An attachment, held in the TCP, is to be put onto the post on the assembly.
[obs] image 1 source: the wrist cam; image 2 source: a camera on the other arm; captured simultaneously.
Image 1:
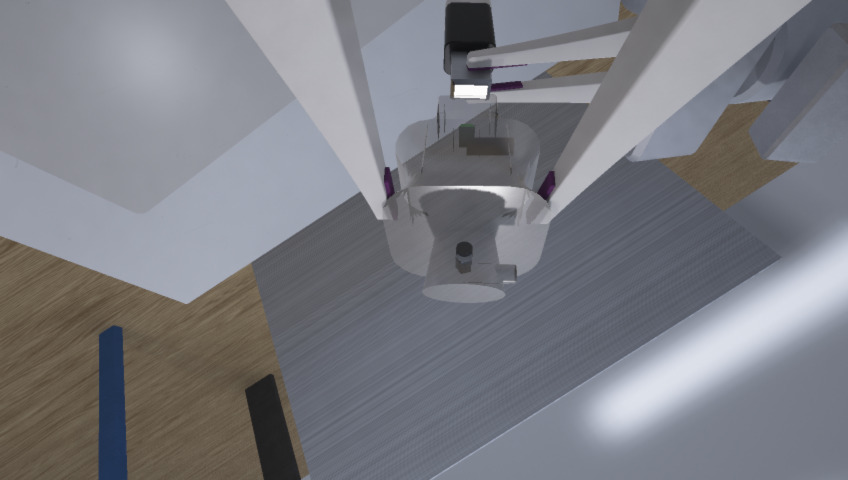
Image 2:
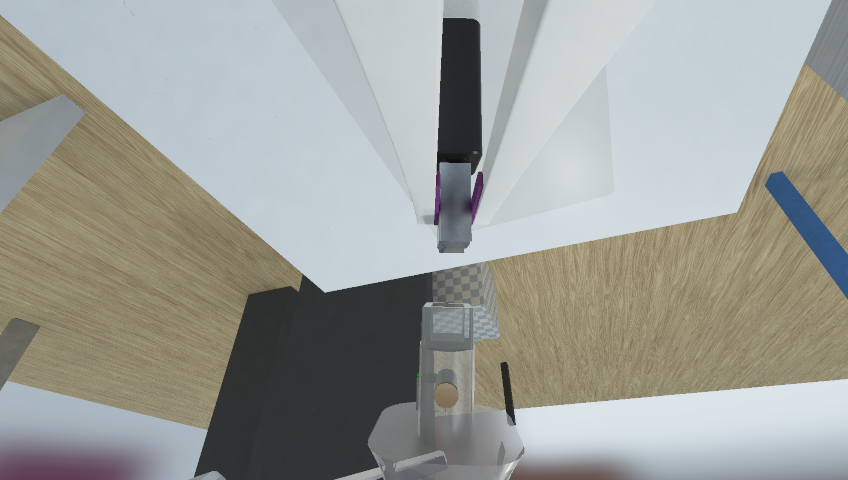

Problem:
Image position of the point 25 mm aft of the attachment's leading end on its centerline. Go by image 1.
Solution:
x=466, y=147
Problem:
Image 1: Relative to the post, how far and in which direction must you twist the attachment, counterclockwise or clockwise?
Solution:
Twist it 4° clockwise.
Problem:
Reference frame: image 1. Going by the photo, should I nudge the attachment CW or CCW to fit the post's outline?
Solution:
Nudge it 4° CW.
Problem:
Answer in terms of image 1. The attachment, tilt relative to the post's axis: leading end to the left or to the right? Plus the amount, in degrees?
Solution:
2° right
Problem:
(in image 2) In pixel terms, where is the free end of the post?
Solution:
x=453, y=250
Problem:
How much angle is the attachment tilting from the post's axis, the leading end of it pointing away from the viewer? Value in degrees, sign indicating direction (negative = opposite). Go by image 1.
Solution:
1
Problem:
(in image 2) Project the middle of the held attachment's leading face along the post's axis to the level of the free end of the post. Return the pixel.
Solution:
x=447, y=251
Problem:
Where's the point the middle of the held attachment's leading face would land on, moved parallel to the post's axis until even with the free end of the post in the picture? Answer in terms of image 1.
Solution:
x=466, y=88
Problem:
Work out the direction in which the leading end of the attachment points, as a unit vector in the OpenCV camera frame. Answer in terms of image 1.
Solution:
[0.07, -0.78, 0.62]
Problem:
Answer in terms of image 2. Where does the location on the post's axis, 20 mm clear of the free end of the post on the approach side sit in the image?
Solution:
x=453, y=311
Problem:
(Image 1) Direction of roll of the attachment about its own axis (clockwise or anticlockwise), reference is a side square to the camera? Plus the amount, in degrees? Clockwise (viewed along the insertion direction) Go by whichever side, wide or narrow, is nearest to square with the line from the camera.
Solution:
0°
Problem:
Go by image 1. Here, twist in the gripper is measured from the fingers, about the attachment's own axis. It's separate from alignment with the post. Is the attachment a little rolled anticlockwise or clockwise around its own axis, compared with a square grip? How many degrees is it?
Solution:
4° anticlockwise
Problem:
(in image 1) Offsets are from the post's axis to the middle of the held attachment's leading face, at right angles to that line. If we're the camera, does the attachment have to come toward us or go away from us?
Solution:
away from us
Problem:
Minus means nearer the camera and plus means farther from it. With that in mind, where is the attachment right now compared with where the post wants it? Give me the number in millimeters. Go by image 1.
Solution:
-2.0 mm
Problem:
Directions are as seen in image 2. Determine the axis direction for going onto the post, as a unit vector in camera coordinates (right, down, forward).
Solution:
[0.00, -0.99, 0.13]
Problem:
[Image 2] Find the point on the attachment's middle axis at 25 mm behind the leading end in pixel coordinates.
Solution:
x=446, y=381
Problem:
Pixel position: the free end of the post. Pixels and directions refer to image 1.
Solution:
x=470, y=91
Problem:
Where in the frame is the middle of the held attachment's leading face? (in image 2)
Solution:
x=447, y=304
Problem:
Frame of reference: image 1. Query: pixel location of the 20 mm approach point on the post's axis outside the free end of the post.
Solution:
x=471, y=117
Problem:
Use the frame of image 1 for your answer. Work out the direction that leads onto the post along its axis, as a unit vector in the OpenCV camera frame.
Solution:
[0.04, -0.80, 0.60]
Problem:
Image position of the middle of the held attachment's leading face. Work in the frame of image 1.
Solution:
x=467, y=111
